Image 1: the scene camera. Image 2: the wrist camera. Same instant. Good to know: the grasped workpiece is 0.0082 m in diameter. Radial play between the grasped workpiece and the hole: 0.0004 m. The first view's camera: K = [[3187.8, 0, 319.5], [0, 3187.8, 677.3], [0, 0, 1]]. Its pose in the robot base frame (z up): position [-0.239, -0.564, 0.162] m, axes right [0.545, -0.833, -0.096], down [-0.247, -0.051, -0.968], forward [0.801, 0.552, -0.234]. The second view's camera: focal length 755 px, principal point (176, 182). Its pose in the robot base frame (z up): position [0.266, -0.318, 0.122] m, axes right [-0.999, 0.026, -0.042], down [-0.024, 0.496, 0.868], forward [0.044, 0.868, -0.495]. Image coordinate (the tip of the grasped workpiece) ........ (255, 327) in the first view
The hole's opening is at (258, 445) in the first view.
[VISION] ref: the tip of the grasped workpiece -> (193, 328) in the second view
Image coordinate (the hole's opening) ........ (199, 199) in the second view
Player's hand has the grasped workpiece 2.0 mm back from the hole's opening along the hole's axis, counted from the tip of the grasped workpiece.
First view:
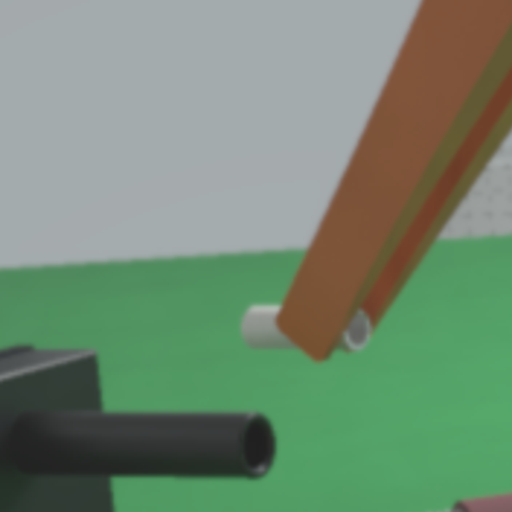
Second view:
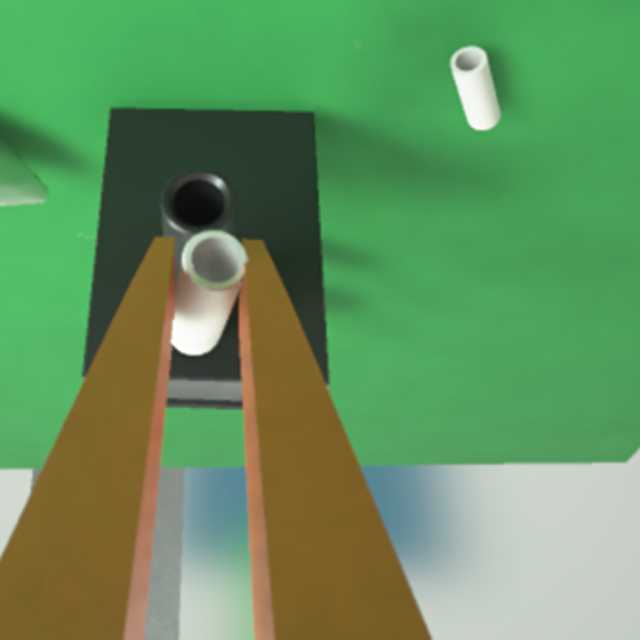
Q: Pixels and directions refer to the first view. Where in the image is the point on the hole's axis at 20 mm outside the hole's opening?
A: (343, 446)
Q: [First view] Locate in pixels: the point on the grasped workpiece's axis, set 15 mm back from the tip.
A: (314, 328)
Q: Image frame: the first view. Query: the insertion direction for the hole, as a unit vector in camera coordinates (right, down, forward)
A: [-0.83, -0.05, 0.55]
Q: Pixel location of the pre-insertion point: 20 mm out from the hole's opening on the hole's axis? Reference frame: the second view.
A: (199, 134)
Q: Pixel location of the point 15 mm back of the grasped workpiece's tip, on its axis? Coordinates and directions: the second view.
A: (205, 291)
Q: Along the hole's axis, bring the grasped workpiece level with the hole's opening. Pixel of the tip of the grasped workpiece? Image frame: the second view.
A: (194, 332)
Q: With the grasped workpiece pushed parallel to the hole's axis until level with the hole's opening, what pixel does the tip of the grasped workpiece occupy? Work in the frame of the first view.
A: (247, 328)
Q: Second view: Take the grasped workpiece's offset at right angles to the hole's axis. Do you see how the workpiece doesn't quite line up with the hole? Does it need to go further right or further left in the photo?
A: It needs to go further right.
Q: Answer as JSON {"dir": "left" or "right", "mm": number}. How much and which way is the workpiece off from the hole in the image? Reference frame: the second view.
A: {"dir": "left", "mm": 1.0}
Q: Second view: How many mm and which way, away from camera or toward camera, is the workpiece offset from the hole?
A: 23.3 mm toward the camera.
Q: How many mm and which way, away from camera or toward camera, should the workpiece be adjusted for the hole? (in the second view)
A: 23.3 mm away from the camera.
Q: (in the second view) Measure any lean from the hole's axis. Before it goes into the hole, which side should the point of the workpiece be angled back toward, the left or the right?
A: It should be angled back toward the right.
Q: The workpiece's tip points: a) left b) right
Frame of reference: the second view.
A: a
